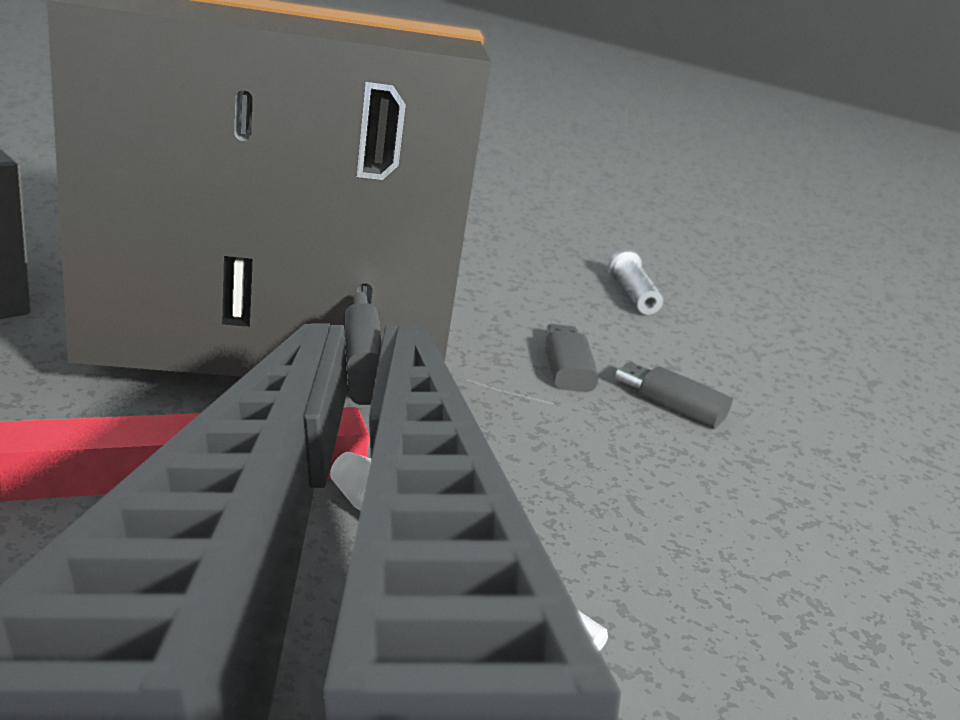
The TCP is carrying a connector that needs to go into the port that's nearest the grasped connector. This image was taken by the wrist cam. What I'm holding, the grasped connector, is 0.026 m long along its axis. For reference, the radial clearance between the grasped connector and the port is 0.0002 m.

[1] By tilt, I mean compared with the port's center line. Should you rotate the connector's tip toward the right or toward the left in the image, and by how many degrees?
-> Toward the right, 2°

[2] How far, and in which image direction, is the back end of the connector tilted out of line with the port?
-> 2° to the right

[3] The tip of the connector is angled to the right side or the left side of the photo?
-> It is angled to the left side.

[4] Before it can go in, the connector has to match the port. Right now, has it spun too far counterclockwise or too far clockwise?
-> counterclockwise
